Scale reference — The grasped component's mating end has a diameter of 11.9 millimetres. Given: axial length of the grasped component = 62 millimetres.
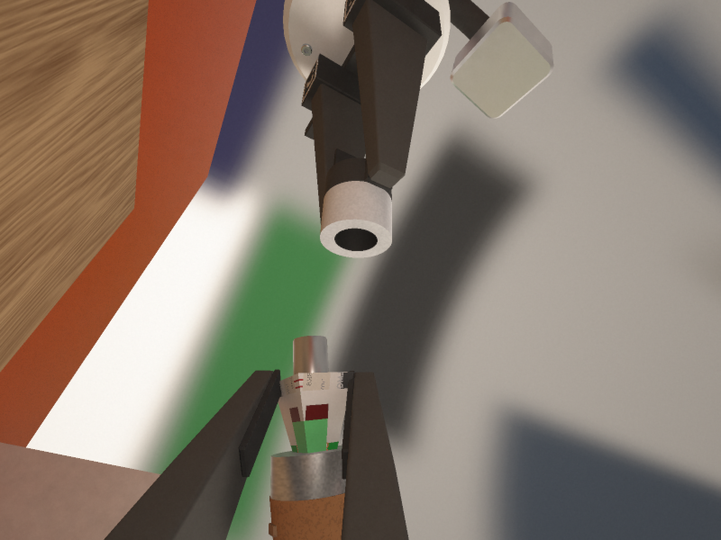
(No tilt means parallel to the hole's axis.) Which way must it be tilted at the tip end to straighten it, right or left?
right

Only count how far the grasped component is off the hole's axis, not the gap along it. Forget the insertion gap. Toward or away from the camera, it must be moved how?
Toward the camera

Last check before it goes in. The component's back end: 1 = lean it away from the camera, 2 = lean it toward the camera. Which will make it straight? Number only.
2

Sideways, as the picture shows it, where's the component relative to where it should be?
Too far left

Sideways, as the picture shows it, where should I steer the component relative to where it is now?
Further right
